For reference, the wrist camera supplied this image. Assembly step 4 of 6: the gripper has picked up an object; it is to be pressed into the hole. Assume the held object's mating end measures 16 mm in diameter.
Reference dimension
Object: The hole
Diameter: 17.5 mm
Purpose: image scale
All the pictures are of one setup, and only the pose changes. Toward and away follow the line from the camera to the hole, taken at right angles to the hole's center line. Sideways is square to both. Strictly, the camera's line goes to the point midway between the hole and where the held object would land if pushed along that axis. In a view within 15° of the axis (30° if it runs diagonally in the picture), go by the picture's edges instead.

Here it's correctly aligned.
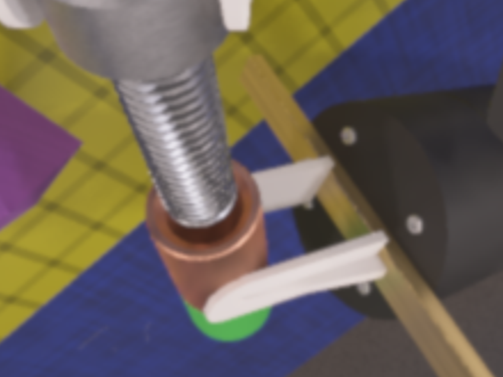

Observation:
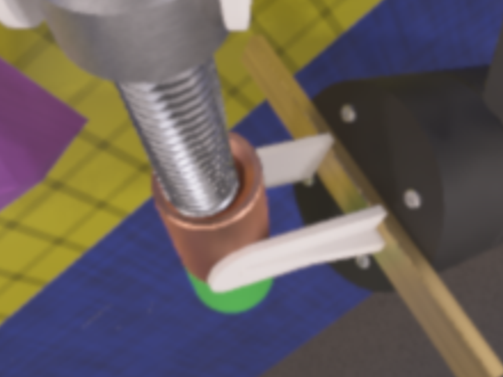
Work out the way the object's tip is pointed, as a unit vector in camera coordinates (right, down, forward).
[0.00, 0.51, 0.86]
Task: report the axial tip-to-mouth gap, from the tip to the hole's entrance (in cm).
0.55 cm

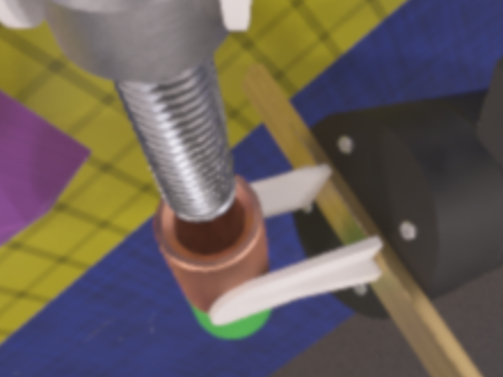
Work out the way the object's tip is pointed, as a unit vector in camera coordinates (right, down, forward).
[0.00, 0.52, 0.85]
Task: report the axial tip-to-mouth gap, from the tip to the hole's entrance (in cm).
1.47 cm

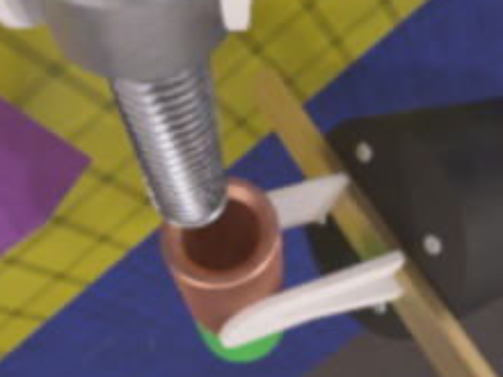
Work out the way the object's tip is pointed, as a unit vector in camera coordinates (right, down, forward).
[-0.03, 0.55, 0.84]
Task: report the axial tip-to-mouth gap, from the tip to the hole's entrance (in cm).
0.43 cm

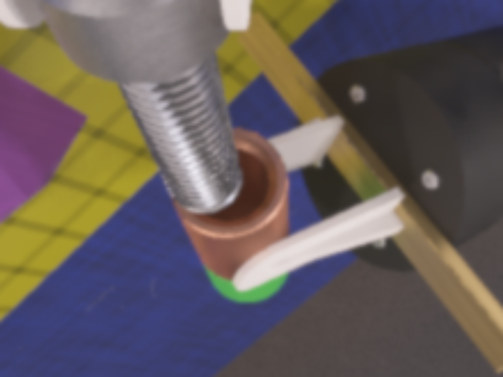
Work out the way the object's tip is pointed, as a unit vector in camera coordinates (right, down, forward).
[0.01, 0.49, 0.87]
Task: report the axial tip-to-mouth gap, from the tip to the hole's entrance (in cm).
0.10 cm

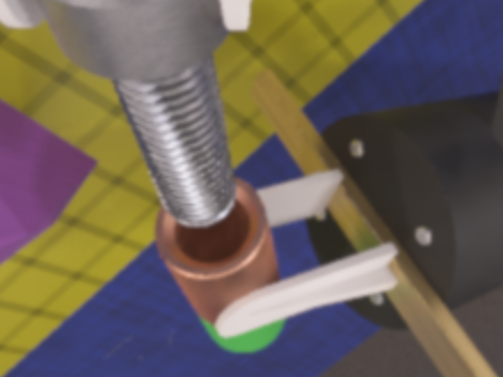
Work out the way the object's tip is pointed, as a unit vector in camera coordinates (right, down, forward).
[0.00, 0.54, 0.84]
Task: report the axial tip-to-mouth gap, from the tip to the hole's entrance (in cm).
1.04 cm

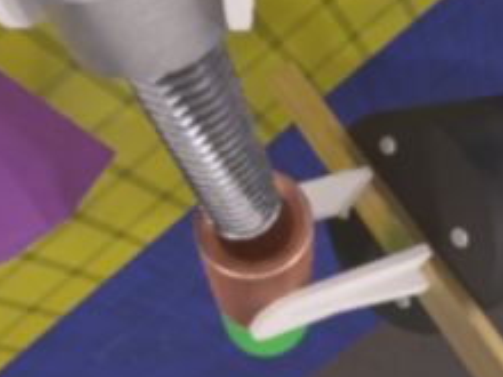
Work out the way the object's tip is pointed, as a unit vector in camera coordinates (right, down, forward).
[0.15, 0.58, 0.80]
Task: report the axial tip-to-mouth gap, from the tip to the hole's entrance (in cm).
0.33 cm

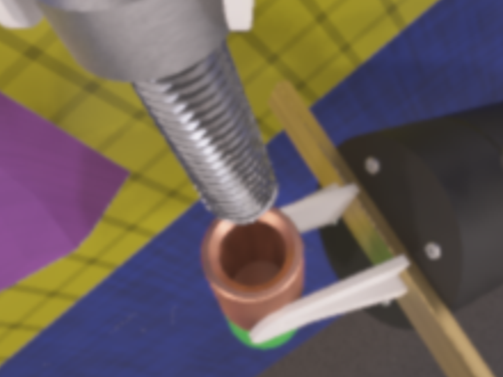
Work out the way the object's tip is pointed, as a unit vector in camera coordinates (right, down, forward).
[0.14, 0.53, 0.83]
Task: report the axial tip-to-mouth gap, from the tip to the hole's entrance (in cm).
2.82 cm
